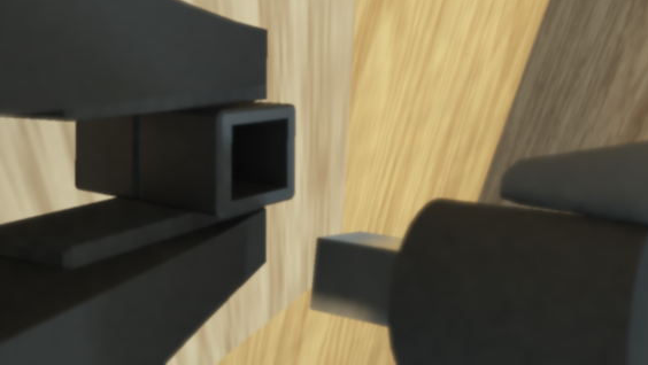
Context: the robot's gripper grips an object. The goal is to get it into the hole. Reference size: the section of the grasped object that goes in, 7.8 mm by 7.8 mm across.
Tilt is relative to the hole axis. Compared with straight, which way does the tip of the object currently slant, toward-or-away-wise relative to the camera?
Toward the camera

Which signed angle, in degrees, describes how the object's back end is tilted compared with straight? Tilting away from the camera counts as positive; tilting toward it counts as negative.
+3°

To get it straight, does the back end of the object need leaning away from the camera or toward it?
Toward the camera

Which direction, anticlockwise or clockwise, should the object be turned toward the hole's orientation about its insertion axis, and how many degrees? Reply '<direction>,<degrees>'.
anticlockwise,9

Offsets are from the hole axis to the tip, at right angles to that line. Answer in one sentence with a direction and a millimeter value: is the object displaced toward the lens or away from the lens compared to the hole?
It is displaced 8 mm away from the lens.

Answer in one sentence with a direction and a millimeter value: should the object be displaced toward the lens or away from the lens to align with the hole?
It should be displaced 8 mm toward the lens.

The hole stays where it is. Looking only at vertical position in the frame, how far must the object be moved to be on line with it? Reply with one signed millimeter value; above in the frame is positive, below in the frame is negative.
+11 mm

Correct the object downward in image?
No

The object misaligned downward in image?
Yes
